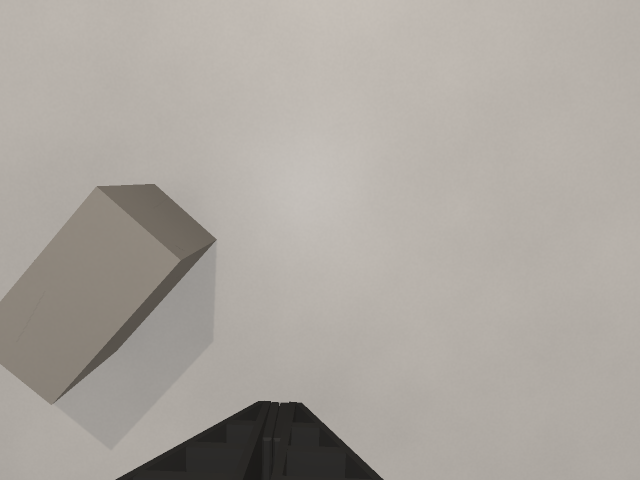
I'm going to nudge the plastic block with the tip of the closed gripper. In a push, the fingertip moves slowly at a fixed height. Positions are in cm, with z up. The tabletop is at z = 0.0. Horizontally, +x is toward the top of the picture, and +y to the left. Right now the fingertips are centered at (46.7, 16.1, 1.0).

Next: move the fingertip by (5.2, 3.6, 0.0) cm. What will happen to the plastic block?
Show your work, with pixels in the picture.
The push goes from (279, 430) to (131, 235).
In the picture, it goes mostly up.
The center of mass is at (108, 283). Projected to the push's height, it's at (116, 279).
The push's line passes right of the center of mass.
Pushing up, right of the center of mass, turns it counterclockwise.
Answer: It slides, and turns counterclockwise by about 40° (seen from above).
